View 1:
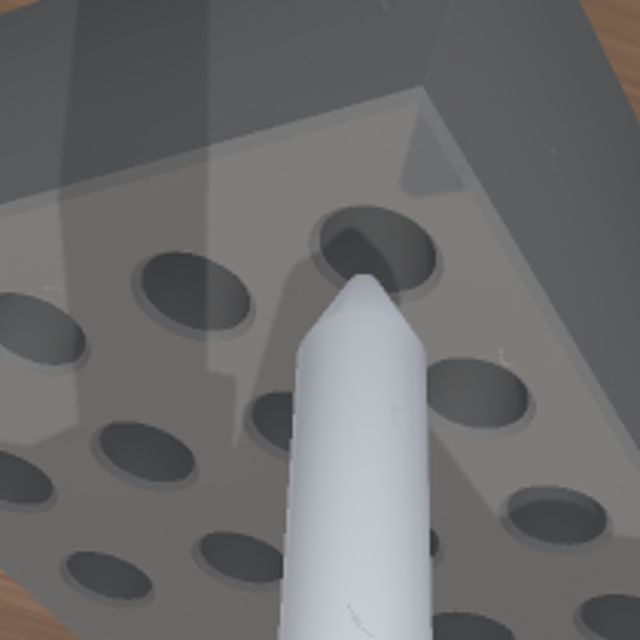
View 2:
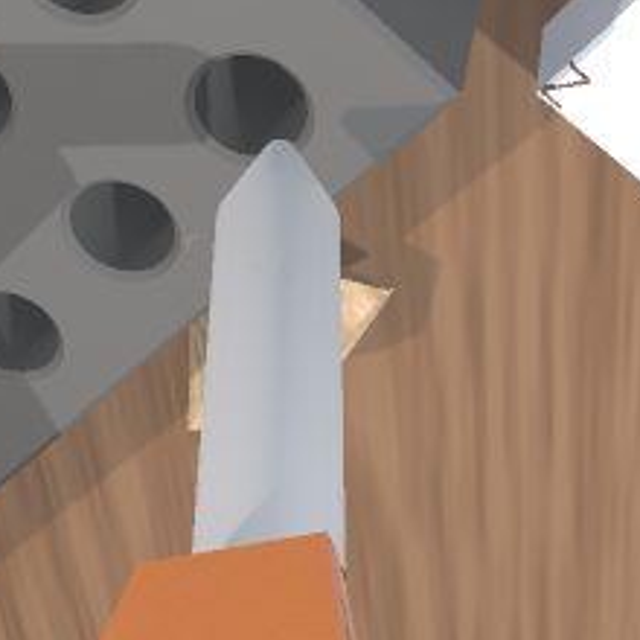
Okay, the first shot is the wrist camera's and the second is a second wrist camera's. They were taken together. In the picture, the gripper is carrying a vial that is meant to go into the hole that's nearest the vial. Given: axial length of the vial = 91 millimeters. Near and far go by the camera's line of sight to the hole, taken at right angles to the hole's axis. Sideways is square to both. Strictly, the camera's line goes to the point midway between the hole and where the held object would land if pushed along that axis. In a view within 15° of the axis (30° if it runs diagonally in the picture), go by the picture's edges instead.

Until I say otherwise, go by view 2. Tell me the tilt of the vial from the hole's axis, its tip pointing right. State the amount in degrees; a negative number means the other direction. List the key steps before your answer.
Tip at [280, 150]
30 mm back along its center line: [274, 353]
If it were straight, that would be at [219, 313]
The difference has a component of 67.0 px right
At about 10.5 px/mm, that's 67.0 / 10.5 = 6.4 mm
Its rear end leans asin(6.4 / 30) = 12° that way, so its tip points left
Answer: -12

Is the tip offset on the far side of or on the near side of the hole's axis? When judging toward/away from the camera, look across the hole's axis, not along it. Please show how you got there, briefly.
View 2: tip at [280, 150], hole at [249, 110]
View 1: tip at [363, 285], hole at [375, 256]
Let g be the gap along the axis, d the offset away from view 2's camera, and s the offset to the right in view 2
s ≈ 4.9 mm
In view 2 it looks 2.7 mm out along the axis: 0.53 g + 0.85 d - 0.02 s = 2.7
In view 1 it looks -0.3 mm across the axis (right is positive): 0.89 d + 0.46 s = -0.3
Solving: g = 9.9 mm, d = -2.9 mm
Answer: near side

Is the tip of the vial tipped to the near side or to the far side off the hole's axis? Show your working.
Tip at [280, 150]
30 mm back along its center line: [274, 353]
If it were straight, that would be at [219, 313]
The difference has a component of 22.4 px to the far side
At about 8.04 px/mm, that's 22.4 / 8.04 = 2.8 mm
Its rear end leans asin(2.8 / 30) = 5° that way, so its tip points to the near side
Answer: near side

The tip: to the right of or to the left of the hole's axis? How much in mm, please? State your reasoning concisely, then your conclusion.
Tip at [280, 150], hole at [249, 110]
Gap along the axis ≈ 9.8 mm
Pushed straight in, it lands at [296, 107]
Its miss has a component of 42.5 px right
Scale that way ≈ 8.64 px/mm
Offset = 42.5 / 8.64 = 4.9 mm
Answer: 4.9 mm right
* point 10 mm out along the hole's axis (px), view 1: [355, 321]
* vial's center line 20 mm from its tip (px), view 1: [360, 420]
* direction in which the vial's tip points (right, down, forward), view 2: [-0.03, -0.70, 0.71]
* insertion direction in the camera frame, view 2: [0.14, -0.57, 0.81]
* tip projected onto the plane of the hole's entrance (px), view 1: [383, 221]
